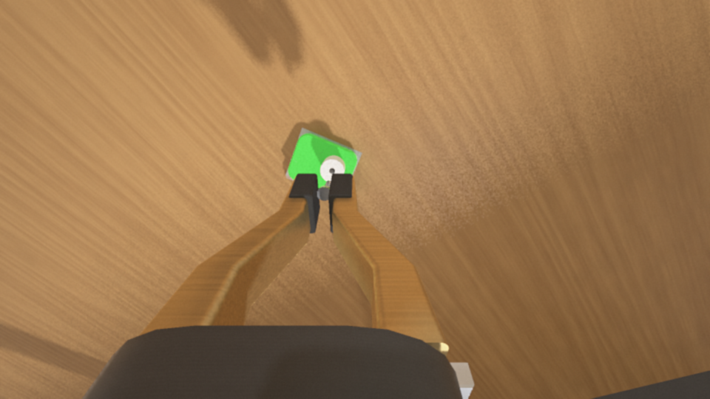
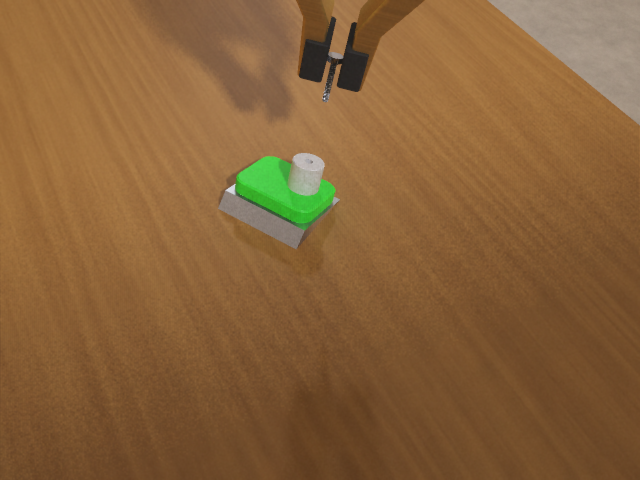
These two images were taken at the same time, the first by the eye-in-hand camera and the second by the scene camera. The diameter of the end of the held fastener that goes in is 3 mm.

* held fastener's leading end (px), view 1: [328, 182]
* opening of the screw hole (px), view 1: [332, 170]
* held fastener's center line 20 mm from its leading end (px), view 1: [324, 192]
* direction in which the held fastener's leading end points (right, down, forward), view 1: [0.00, -0.31, 0.95]
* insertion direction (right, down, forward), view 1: [0.00, -0.30, 0.95]
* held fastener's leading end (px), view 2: [325, 101]
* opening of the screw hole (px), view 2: [308, 161]
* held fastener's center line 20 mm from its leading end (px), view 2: [334, 60]
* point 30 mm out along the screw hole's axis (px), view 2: [321, 106]
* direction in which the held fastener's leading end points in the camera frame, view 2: [-0.21, 0.78, 0.59]
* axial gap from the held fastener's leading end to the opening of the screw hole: 33.1 mm
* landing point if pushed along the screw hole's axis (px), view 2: [310, 161]
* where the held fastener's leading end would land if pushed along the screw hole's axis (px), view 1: [333, 170]
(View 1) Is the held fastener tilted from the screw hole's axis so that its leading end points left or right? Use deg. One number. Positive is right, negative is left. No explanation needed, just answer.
0
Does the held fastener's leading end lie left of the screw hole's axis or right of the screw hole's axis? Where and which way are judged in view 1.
right
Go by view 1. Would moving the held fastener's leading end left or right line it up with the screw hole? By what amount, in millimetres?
left, 0.9 mm
